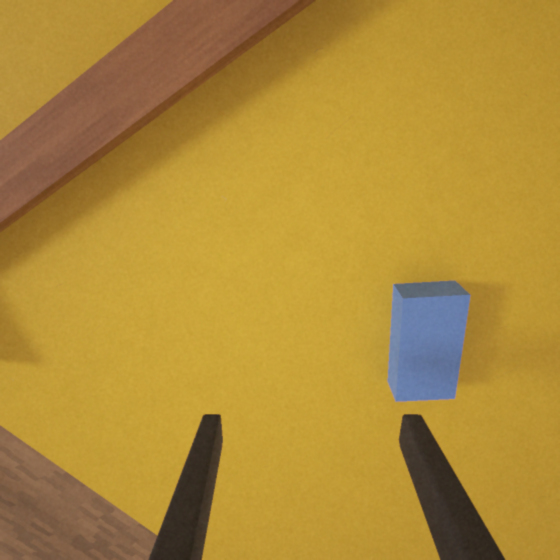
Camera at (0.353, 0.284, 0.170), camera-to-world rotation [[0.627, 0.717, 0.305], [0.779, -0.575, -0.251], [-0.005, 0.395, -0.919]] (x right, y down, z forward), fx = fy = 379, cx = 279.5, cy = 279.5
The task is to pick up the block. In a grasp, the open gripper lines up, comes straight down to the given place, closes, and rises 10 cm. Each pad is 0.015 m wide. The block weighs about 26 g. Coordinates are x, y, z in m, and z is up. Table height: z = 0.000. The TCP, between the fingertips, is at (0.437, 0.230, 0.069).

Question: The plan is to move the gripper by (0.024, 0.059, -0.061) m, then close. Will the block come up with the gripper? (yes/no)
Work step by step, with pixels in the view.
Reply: Open fingertips: (366, 302) and (497, 301)
Their height above the table: 0.008 m
Way in: clear.
The fingers overlap it by 0.008 m from their tips.
Width at the pads: 0.029 m
Once gripped, the pads press on it head-on.
Weight: about 26 g
Center of mass: (424, 342), 0.024 m horizontally from the middle of where it's gripped
The pads can hold that.
Answer: yes

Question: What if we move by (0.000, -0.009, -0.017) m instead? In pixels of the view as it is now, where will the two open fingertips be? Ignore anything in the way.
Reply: (211, 406) and (367, 406)
